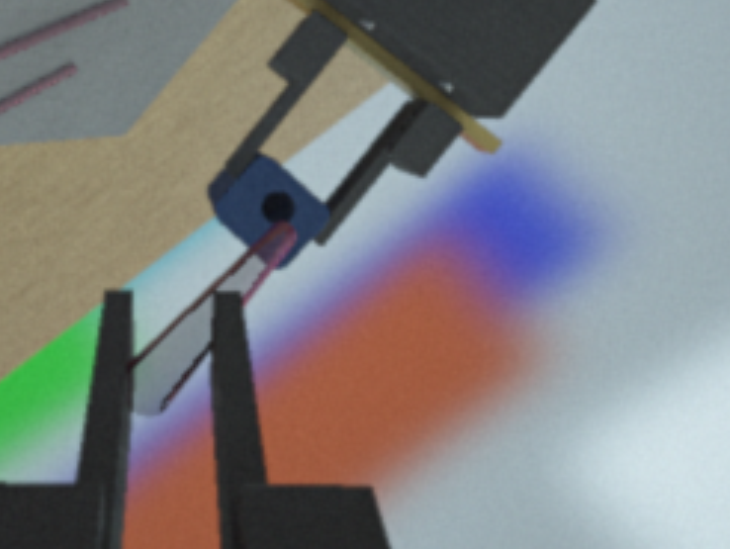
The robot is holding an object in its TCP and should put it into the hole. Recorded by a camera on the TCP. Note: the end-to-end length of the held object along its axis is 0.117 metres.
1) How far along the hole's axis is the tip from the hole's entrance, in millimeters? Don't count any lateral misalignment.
Unclear from nearly end-on: roughly 14 to 39 mm. A side view would help.
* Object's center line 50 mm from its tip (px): [246, 274]
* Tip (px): [282, 235]
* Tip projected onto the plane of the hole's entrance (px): [268, 219]
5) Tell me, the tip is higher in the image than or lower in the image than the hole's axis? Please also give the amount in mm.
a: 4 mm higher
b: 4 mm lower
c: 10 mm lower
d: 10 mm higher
b
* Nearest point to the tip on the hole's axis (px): [293, 222]
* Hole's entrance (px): [278, 208]
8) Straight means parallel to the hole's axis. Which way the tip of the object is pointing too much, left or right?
It points too much to the right.
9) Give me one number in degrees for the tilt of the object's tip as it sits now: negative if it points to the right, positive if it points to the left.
-19°
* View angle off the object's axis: 15 deg
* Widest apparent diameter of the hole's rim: 34 px
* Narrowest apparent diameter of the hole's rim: 34 px
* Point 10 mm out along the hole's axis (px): [282, 212]
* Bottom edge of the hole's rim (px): [278, 225]
